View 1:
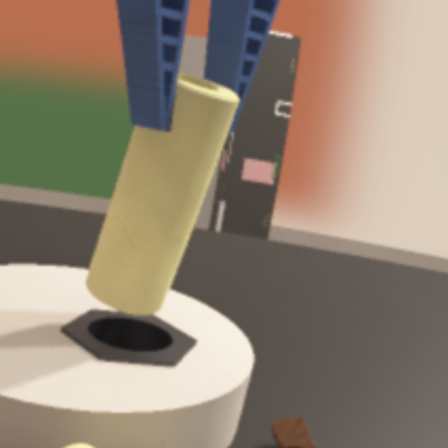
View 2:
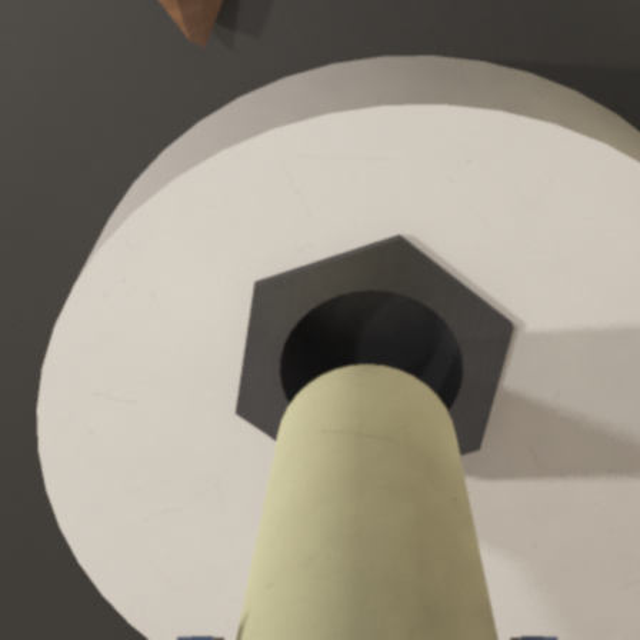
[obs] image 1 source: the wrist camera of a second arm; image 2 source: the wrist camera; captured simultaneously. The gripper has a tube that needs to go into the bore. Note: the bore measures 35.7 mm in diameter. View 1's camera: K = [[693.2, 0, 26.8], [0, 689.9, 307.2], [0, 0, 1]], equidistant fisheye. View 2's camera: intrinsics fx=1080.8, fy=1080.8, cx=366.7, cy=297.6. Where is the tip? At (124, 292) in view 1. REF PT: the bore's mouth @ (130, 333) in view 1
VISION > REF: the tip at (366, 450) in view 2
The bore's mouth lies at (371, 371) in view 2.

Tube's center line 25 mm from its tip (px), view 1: (143, 239)
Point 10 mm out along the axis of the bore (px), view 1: (134, 311)
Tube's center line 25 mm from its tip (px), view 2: (366, 510)
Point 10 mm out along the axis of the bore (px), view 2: (371, 400)
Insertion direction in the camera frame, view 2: [0.00, -0.47, 0.88]
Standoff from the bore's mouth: 15 mm
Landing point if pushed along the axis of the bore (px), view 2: (366, 404)
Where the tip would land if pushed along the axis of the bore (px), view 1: (118, 326)

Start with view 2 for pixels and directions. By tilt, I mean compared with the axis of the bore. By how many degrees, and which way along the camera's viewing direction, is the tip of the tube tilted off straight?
13° away from the camera

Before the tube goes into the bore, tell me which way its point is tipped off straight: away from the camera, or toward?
Away

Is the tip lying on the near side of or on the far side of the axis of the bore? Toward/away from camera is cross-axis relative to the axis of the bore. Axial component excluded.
Far side

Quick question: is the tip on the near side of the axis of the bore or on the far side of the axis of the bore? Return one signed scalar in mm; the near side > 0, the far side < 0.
-7

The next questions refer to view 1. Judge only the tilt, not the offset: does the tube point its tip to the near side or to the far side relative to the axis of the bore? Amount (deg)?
8° to the far side
